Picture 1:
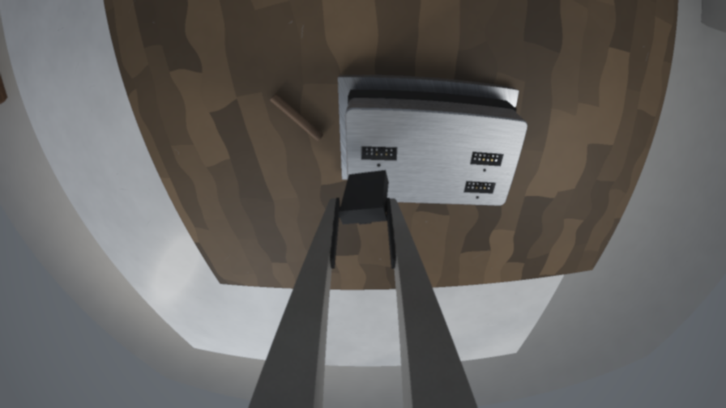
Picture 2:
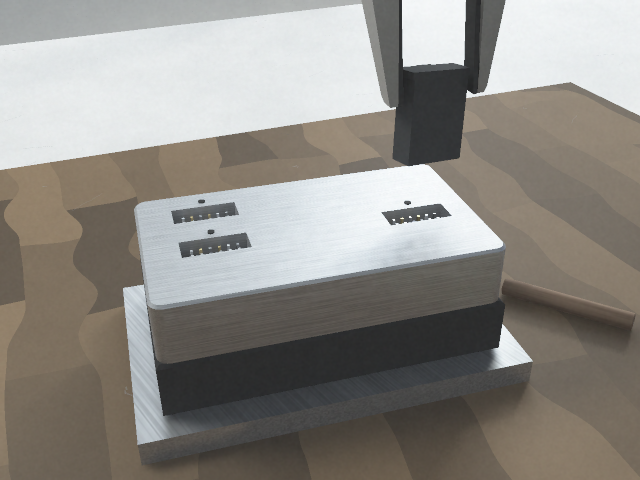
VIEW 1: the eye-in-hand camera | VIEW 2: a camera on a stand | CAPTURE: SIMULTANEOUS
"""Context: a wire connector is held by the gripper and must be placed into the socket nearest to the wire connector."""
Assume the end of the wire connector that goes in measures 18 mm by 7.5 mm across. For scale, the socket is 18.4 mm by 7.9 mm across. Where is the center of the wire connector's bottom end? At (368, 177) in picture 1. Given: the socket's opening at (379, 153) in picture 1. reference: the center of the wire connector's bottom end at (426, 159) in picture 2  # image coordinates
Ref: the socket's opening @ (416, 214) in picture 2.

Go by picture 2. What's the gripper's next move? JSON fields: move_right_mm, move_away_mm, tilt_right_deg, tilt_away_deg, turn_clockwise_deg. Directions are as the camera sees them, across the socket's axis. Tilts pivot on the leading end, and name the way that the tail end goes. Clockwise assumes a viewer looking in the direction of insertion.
{"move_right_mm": -1.6, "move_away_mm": -7.3, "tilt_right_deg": -1, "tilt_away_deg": -8, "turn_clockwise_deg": 14}
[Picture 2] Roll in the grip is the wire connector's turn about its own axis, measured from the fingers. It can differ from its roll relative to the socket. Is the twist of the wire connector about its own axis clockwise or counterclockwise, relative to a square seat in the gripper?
counterclockwise
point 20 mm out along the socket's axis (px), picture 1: (378, 174)
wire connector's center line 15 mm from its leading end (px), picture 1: (365, 199)
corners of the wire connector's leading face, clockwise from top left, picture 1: (348, 173), (385, 169), (388, 181), (353, 185)
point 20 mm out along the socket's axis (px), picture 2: (420, 149)
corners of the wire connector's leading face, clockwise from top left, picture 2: (392, 159), (442, 151), (459, 158), (408, 166)
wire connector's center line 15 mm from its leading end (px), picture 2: (430, 106)
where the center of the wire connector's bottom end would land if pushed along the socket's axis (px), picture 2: (422, 202)
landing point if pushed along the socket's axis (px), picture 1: (370, 163)
